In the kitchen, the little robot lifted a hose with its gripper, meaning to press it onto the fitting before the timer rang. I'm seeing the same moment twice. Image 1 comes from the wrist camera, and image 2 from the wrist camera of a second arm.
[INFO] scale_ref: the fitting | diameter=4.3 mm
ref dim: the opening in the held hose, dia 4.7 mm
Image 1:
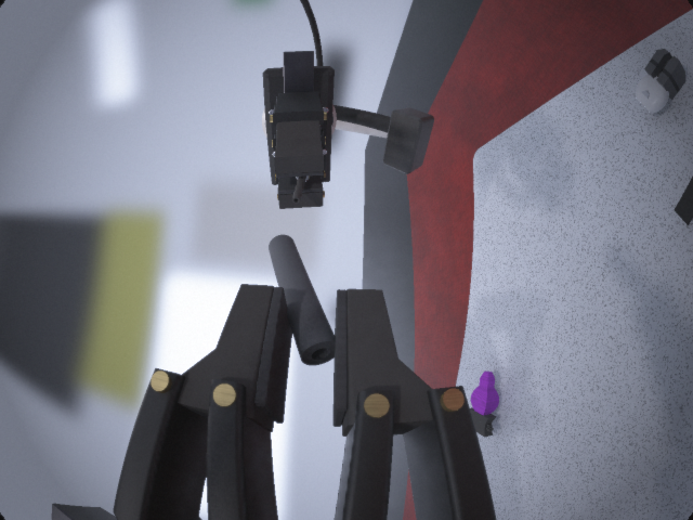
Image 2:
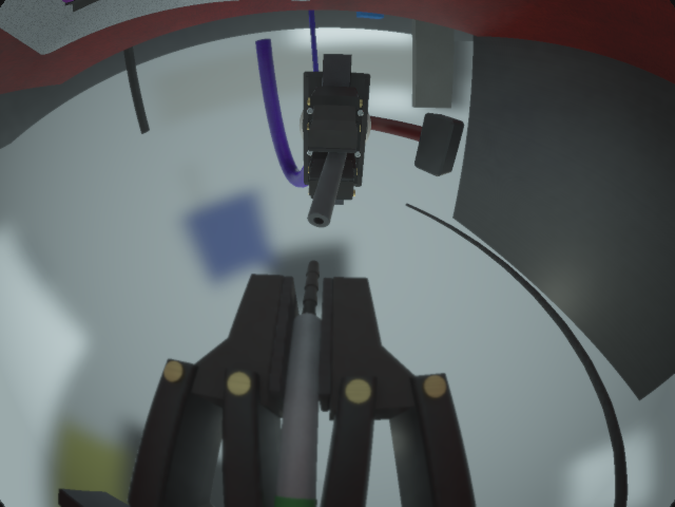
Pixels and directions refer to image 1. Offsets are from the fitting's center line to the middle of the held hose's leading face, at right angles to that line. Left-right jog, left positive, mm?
-1.4 mm

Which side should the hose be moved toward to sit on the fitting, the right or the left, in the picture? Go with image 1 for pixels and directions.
right

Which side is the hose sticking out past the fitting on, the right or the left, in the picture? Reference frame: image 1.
left

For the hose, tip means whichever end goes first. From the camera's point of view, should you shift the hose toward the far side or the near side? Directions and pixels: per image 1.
The near side

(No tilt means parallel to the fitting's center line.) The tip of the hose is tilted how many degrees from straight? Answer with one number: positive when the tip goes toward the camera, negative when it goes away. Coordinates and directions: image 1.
-15°

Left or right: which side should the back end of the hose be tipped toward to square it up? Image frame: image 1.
Left

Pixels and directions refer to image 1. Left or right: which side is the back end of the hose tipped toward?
Right
